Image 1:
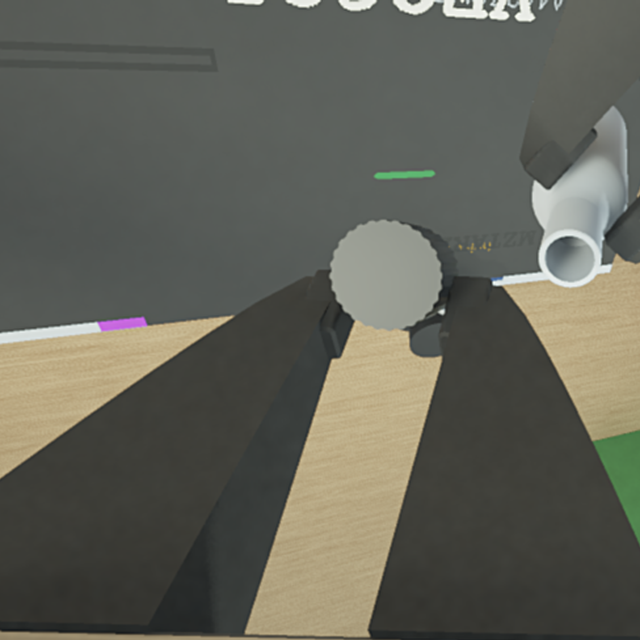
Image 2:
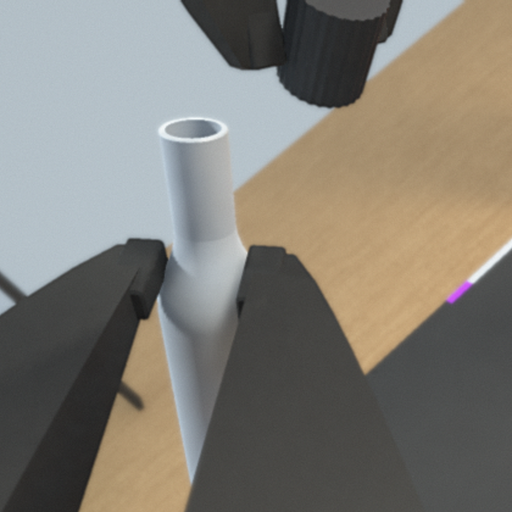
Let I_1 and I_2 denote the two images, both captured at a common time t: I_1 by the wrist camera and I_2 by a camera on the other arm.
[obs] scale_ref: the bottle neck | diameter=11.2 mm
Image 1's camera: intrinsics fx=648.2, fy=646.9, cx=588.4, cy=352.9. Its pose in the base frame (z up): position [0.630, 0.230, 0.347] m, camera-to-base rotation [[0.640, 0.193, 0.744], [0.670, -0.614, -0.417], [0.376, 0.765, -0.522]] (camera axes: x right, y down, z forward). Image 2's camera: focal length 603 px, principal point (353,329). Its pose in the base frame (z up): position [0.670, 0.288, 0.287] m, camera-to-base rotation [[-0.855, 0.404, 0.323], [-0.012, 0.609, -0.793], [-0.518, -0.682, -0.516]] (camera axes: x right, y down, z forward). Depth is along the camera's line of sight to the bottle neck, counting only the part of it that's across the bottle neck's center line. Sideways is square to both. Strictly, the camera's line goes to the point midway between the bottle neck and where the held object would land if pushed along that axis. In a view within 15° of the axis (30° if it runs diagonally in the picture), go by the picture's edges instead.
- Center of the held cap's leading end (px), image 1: (411,272)
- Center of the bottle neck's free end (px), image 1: (569,259)
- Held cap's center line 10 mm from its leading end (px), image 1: (398,274)
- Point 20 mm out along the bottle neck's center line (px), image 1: (560,312)
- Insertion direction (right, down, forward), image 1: [0.04, -0.53, 0.85]
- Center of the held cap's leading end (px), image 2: (320,77)
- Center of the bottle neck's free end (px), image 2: (193,128)
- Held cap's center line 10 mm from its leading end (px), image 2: (331,28)
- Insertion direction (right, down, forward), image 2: [-0.04, 0.79, 0.61]
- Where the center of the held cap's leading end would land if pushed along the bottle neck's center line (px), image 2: (320,97)
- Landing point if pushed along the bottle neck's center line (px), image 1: (417,264)
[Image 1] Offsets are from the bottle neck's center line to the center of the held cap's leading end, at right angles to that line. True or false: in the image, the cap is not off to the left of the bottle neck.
False
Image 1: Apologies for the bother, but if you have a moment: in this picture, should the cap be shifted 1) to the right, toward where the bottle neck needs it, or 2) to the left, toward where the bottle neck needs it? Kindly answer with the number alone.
1
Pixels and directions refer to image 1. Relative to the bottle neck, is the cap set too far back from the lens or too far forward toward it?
Too far back from the lens, 13.0 mm.
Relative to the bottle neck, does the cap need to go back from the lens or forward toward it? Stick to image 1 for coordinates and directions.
Forward toward the lens, 13.0 mm.
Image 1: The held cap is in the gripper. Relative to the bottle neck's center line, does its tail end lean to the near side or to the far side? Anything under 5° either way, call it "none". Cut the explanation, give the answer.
Near side
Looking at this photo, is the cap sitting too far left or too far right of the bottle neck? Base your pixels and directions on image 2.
It's sitting too far right.
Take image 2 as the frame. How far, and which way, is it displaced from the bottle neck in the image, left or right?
22.4 mm right
